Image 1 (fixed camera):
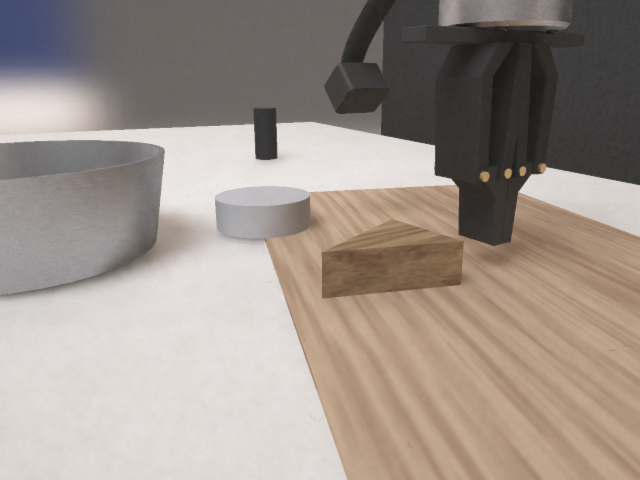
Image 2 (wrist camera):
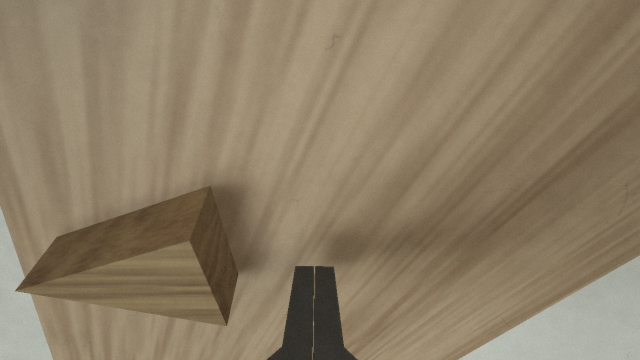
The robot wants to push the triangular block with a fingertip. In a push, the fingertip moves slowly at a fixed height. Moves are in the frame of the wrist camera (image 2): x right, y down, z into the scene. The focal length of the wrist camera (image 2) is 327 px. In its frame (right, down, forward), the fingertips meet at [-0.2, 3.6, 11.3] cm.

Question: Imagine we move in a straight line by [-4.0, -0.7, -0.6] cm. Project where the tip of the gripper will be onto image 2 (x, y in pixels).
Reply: [190, 270]

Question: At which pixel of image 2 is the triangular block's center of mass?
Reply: [158, 261]

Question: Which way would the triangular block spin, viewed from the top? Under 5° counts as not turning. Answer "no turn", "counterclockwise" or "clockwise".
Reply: no turn

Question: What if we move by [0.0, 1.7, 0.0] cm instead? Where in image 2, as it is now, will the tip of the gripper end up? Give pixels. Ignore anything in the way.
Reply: [315, 334]
